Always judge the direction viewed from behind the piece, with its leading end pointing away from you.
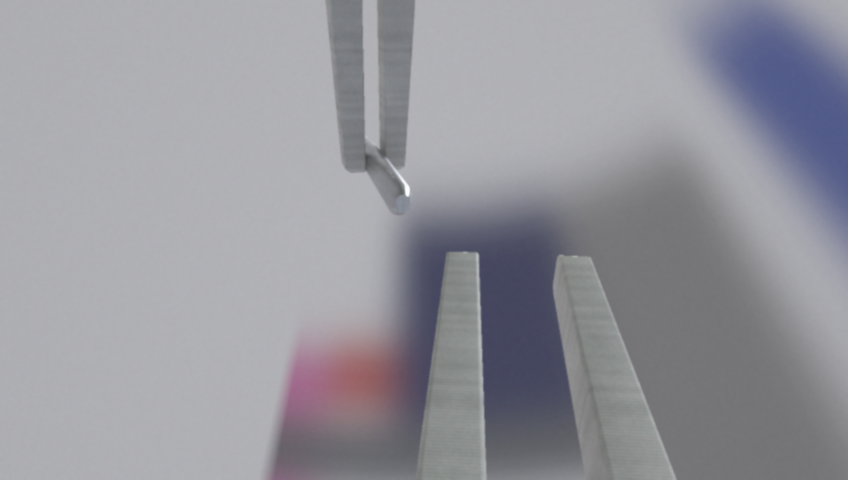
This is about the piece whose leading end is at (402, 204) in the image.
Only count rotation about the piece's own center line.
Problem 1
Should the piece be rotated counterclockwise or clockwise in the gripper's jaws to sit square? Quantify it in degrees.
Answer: 4.5 degrees clockwise

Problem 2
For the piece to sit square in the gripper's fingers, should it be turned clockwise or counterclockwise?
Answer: clockwise
